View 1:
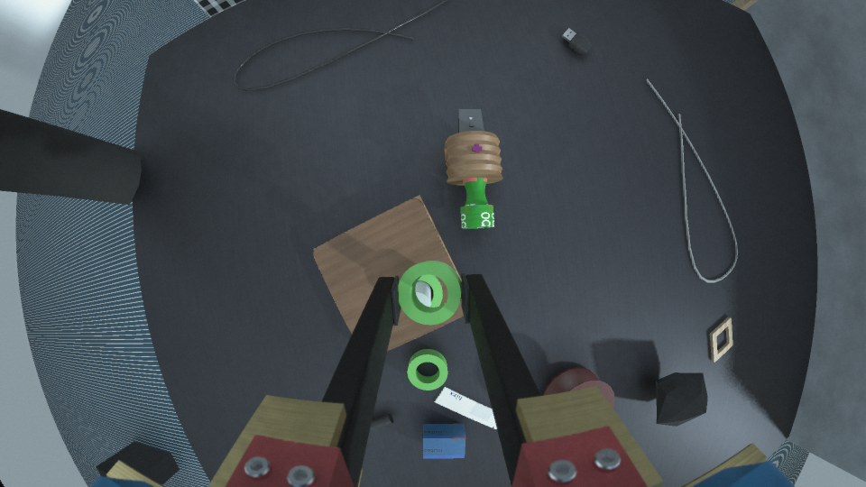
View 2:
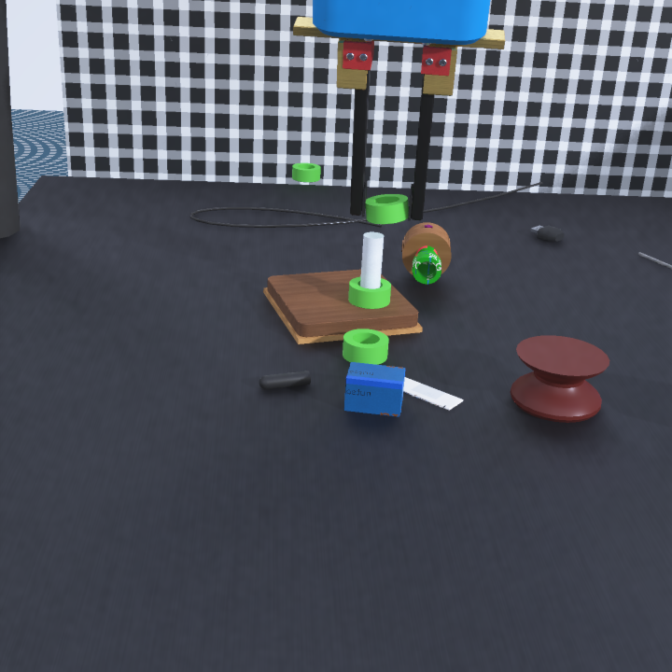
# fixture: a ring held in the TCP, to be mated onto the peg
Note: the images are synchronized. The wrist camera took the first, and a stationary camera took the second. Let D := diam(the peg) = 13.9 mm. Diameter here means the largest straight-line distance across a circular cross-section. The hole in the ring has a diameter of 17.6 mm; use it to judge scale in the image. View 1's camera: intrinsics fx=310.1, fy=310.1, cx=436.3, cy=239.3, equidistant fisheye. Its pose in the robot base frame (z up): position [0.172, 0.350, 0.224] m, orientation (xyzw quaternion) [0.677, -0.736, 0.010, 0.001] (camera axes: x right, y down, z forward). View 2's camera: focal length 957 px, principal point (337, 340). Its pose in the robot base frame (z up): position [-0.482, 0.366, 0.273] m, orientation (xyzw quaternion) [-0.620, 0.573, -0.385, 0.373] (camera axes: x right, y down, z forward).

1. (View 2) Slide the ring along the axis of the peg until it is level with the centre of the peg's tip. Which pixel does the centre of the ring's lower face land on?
(386, 231)

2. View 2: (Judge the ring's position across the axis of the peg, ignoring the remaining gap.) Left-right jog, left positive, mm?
8.8 mm

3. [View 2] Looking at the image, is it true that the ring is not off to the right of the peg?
No

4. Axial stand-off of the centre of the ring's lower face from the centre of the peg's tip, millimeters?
10.1 mm

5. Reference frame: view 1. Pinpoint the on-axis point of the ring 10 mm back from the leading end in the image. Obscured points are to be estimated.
(429, 292)

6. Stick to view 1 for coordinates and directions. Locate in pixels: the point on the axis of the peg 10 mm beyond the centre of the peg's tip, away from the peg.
(416, 309)

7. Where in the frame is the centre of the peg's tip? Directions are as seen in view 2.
(373, 235)

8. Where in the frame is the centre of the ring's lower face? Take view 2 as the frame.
(387, 217)

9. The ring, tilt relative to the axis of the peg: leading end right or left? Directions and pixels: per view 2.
right

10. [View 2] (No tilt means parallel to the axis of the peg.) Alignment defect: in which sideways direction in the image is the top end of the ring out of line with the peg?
Left

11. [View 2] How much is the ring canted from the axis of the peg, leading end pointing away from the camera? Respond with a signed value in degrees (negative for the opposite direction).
-0.9

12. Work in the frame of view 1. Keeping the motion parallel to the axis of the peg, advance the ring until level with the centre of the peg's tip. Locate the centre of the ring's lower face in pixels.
(432, 287)

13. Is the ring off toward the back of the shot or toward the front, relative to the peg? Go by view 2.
Toward the back

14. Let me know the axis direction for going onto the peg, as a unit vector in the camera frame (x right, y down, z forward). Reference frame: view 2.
[-0.05, 0.90, 0.42]

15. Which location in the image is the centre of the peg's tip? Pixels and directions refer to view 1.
(417, 305)

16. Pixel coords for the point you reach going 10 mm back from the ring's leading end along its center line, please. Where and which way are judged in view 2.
(386, 203)

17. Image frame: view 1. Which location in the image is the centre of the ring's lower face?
(432, 289)

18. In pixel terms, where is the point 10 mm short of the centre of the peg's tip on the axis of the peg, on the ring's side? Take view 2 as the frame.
(374, 221)

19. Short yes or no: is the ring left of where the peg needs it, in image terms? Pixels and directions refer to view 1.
No

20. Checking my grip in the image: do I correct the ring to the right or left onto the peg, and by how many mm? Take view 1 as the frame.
Left, 8.1 mm
